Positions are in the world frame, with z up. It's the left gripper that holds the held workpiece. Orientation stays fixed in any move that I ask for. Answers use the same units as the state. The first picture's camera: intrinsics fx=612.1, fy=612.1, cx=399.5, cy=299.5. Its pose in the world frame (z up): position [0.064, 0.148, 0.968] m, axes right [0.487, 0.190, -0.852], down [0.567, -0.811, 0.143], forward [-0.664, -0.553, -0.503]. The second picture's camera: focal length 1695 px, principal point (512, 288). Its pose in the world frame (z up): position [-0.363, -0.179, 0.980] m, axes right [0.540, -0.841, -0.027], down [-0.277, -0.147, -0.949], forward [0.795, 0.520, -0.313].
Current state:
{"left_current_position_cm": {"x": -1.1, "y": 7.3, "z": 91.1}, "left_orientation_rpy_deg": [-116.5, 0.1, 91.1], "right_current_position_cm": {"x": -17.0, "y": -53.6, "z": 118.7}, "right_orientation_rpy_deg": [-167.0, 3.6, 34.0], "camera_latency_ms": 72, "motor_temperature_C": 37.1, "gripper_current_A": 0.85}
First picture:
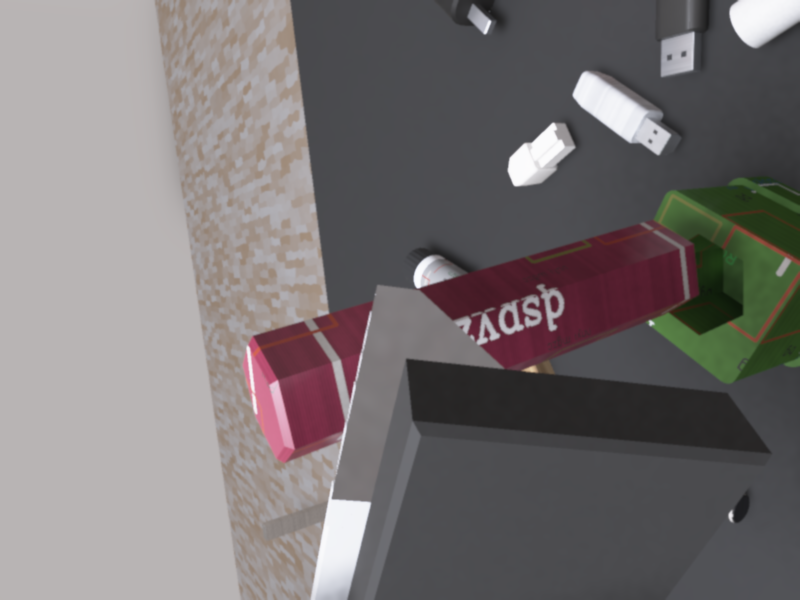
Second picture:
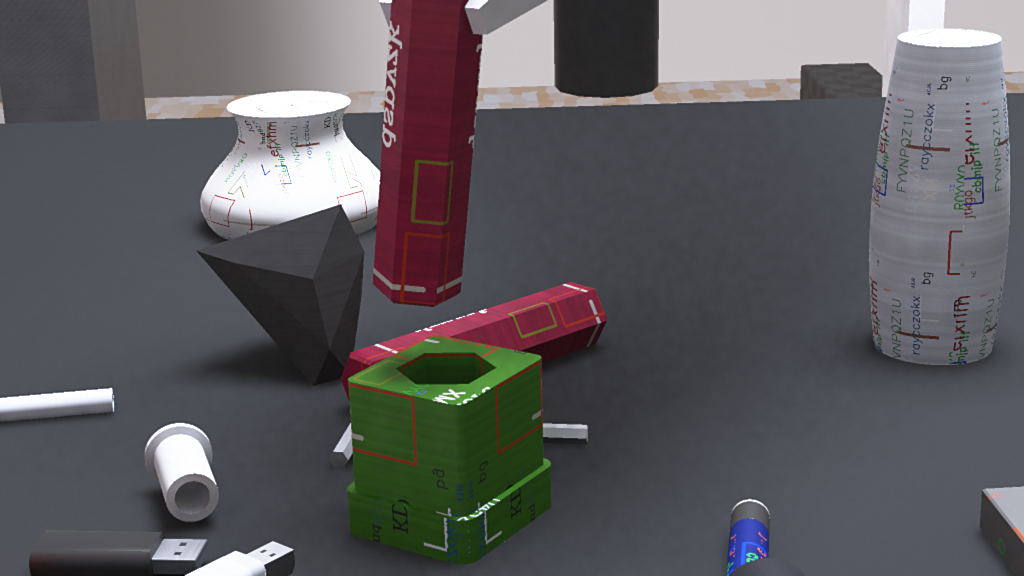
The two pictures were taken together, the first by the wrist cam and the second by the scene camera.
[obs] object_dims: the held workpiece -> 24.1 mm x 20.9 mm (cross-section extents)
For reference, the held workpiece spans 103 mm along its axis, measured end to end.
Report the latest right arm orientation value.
[-167.0, 3.6, 34.0]
